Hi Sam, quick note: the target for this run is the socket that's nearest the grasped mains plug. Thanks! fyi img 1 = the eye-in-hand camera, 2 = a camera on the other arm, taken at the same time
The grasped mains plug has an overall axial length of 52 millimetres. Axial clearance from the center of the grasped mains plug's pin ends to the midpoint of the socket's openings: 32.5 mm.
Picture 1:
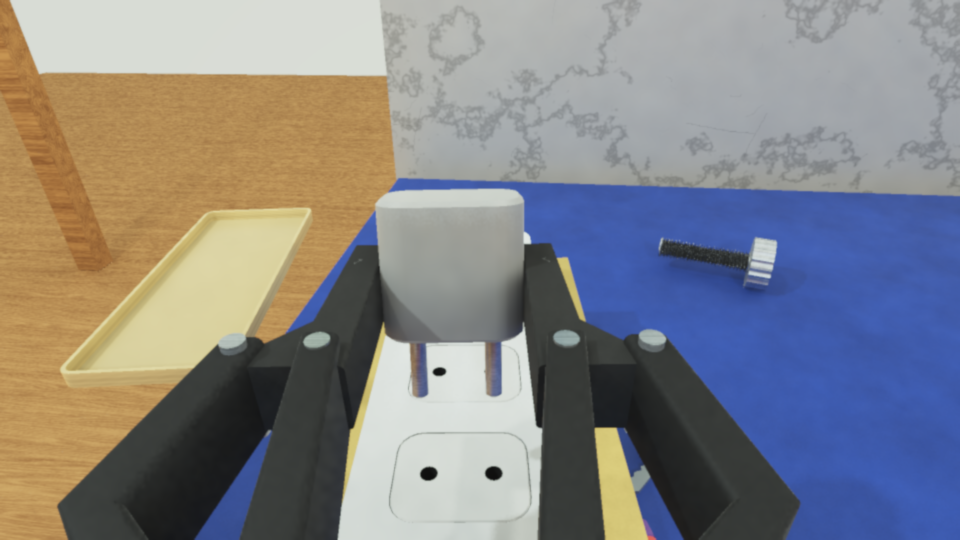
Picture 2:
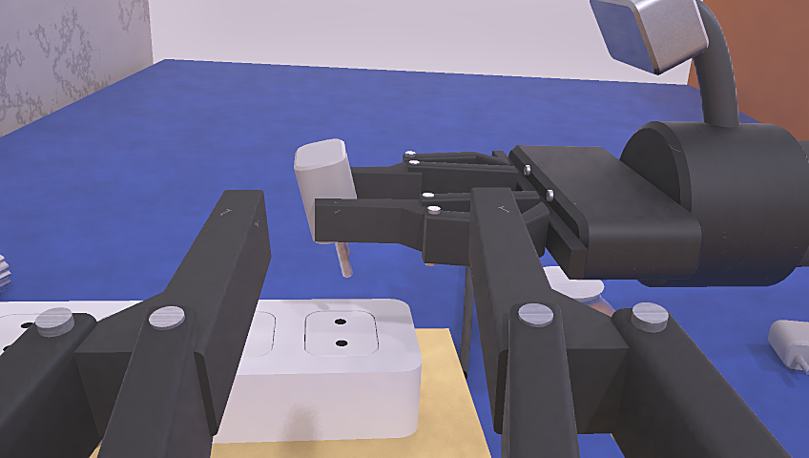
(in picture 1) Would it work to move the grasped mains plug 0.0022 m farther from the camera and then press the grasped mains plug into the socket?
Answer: No. Tilt the grasped mains plug's top 13.6° closer to the camera, pivoting on its bottom. Then make that move, and slide it straight in.

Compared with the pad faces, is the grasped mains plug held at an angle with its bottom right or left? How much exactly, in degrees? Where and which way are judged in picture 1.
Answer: 0.4° right
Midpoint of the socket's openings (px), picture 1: (461, 473)
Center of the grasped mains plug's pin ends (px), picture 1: (457, 394)
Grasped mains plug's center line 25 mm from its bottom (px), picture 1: (454, 303)
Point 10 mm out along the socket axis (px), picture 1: (460, 449)
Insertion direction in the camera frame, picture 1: [0.01, 0.87, 0.50]
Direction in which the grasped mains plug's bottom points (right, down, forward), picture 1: [0.02, 0.96, 0.28]
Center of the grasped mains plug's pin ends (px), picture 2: (347, 265)
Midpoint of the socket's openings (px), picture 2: (341, 332)
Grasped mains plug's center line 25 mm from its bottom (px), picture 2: (334, 212)
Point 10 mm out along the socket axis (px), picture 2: (341, 312)
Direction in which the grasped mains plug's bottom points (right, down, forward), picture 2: [0.19, 0.90, 0.39]
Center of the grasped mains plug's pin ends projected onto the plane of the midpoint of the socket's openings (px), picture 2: (345, 332)
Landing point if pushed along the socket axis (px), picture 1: (461, 479)

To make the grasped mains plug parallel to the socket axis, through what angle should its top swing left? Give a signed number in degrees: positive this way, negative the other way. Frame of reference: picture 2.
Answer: -13.6

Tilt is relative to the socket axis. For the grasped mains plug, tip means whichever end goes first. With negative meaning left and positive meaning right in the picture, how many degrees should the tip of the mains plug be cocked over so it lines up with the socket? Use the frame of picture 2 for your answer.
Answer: -13.6°
